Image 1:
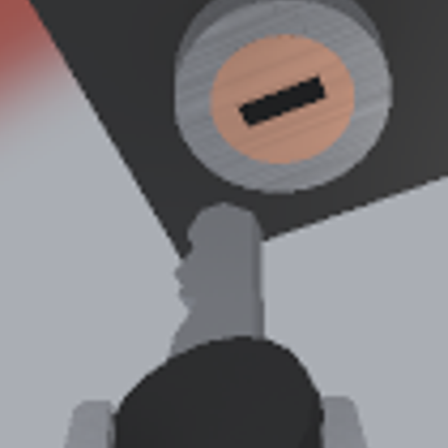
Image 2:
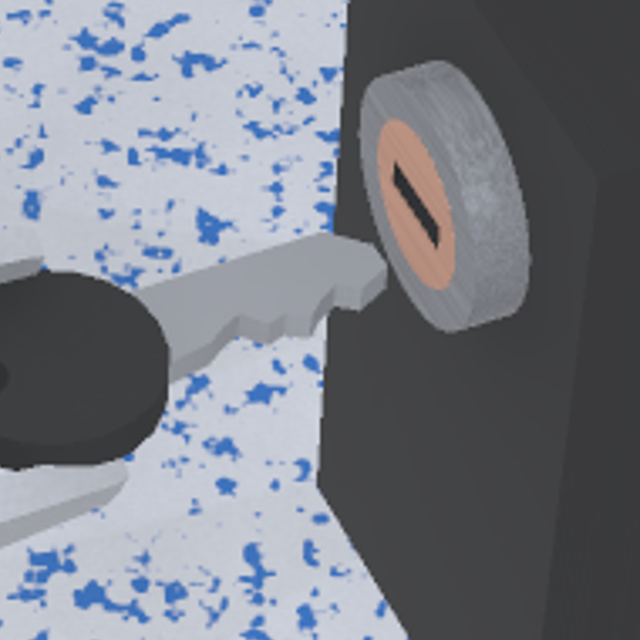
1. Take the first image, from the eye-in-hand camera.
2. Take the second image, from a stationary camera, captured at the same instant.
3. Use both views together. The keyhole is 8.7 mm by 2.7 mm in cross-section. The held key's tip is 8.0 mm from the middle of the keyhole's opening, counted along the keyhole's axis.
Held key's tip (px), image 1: [217, 216]
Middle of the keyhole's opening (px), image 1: [282, 101]
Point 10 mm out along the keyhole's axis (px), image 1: [287, 157]
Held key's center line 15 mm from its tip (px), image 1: [214, 320]
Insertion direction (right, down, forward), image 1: [-0.02, -0.66, 0.75]
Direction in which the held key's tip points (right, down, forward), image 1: [0.00, -0.68, 0.73]
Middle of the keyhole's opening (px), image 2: [416, 204]
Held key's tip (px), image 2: [379, 266]
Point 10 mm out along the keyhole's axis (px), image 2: [305, 238]
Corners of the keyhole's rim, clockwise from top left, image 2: [394, 158], [440, 228], [438, 251], [392, 181]
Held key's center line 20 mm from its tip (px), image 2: [151, 339]
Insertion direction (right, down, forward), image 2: [0.91, -0.29, 0.30]
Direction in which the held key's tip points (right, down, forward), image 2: [0.90, -0.29, 0.33]
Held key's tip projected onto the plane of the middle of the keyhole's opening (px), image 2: [470, 238]
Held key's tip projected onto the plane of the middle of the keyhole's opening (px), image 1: [217, 170]
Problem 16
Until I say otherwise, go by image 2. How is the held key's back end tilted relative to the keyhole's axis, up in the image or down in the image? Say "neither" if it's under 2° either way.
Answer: neither
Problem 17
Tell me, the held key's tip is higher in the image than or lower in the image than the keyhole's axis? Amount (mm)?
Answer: 3.9 mm lower
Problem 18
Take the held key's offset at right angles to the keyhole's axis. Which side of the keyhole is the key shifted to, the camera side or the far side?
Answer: The camera side, 9.7 mm.
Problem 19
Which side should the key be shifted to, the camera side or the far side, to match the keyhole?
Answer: The far side, 9.7 mm.
